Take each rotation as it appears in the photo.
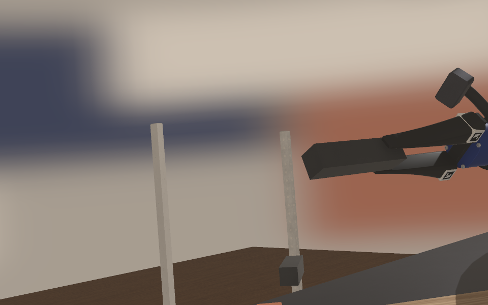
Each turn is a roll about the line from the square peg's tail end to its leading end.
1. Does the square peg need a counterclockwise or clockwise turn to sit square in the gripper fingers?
Counterclockwise

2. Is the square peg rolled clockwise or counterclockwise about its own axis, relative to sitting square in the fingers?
Clockwise
